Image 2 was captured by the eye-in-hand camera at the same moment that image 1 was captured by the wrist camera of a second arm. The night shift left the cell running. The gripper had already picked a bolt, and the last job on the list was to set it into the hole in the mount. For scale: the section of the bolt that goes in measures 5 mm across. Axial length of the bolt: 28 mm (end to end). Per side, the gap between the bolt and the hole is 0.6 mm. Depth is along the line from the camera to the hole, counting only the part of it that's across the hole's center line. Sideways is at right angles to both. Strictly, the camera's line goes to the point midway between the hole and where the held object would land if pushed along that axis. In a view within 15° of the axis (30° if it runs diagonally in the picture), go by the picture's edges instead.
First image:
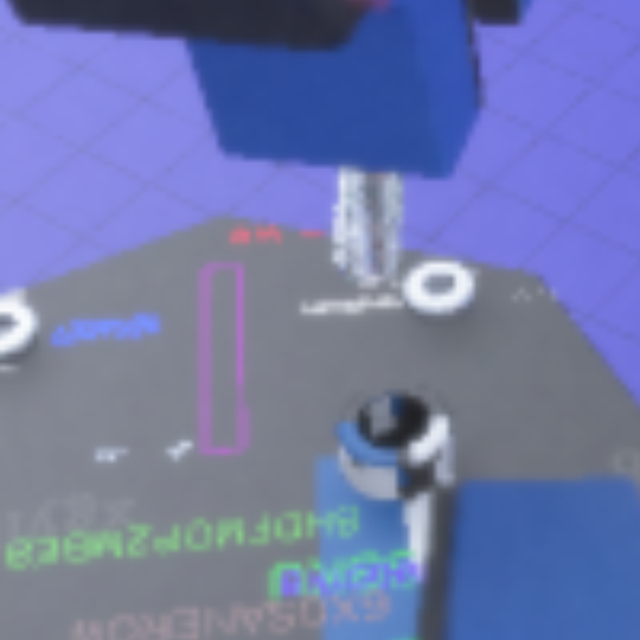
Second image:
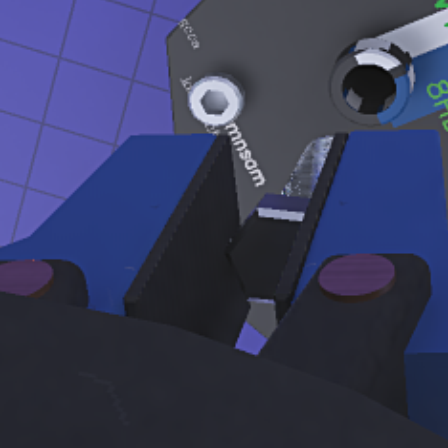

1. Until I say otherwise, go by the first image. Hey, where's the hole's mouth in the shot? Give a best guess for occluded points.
(394, 421)

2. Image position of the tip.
(368, 260)

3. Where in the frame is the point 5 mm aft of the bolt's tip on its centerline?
(369, 216)

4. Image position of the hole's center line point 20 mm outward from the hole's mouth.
(375, 244)

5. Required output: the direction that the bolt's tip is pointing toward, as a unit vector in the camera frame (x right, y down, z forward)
[-0.09, 0.69, 0.71]

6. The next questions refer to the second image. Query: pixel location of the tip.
(328, 158)

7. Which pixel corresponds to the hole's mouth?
(369, 89)

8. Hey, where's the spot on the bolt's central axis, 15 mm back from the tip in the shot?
(305, 206)

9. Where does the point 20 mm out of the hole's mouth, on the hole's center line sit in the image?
(342, 159)

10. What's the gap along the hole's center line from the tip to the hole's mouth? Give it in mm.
15.8 mm

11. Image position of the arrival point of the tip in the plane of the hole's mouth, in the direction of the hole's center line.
(350, 103)

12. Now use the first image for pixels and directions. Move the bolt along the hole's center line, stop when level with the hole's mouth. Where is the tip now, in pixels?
(383, 398)

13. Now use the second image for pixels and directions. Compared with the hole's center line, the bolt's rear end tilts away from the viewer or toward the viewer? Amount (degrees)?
7° toward

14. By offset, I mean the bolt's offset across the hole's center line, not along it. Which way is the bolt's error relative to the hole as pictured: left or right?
Left

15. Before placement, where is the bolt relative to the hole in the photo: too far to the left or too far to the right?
It's too far to the left.

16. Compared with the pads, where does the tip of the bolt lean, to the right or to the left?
Left

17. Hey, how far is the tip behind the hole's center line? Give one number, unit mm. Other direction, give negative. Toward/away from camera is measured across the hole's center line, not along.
+2.4

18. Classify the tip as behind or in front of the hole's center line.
Behind

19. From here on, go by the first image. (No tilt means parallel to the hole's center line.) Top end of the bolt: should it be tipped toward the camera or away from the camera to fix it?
away

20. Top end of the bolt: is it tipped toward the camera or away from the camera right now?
toward
